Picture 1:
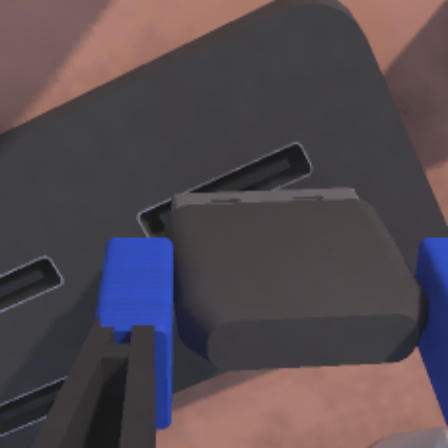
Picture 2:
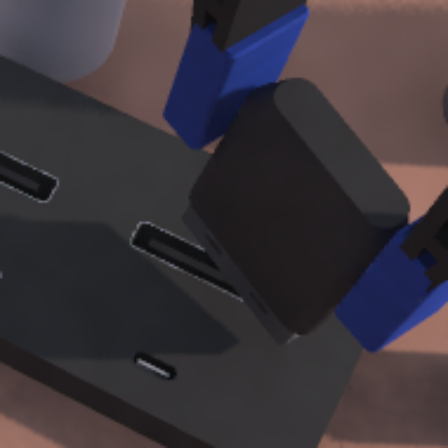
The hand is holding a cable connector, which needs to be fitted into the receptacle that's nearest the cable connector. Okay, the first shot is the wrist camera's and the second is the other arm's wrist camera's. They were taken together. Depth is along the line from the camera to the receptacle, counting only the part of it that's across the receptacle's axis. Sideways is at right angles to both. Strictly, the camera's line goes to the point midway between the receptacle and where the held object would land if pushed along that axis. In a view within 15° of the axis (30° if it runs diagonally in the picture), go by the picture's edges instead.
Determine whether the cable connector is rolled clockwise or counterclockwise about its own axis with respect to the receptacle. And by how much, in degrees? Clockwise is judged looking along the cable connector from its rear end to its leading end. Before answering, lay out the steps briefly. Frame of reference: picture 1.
Across its leading end, its midline runs from (171, 209) to (353, 202)
Matched to the receptacle, that would run from (181, 245) to (346, 165)
So it's rolled about 27° clockwise
=> 27° clockwise
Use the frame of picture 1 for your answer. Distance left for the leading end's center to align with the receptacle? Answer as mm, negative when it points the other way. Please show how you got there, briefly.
Leading end at (263, 206), receptacle at (223, 193)
Gap along the axis ≈ 6.3 mm
Pushed straight in, it lands at (261, 191)
Its miss has a component of 37.4 px right
Scale that way ≈ 5.5 px/mm
Offset = 37.4 / 5.5 = 6.8 mm
=> 6.8
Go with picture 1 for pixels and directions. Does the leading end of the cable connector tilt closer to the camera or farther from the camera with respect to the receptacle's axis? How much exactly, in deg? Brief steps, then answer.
Leading end at (263, 206)
30 mm back along its center line: (294, 291)
If it were straight, that would be at (273, 289)
The difference has a component of 4.0 px farther from the camera
At about 5.92 px/mm, that's 4.0 / 5.92 = 0.7 mm
Its rear end leans asin(0.7 / 30) = 1° that way, so its leading end points closer to the camera
=> 1° closer
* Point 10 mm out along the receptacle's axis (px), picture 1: (224, 216)
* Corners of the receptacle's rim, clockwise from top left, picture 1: (136, 215), (298, 142), (312, 171), (152, 243)
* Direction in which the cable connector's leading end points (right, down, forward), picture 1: [-0.08, -0.43, 0.90]
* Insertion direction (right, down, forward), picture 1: [0.02, -0.42, 0.91]
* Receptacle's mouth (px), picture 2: (208, 267)
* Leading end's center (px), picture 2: (240, 274)
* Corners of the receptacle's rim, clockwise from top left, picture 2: (142, 220), (288, 291), (276, 315), (129, 244)
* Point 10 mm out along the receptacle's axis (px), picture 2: (222, 240)
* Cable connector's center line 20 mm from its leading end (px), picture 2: (281, 225)
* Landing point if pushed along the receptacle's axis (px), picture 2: (231, 291)
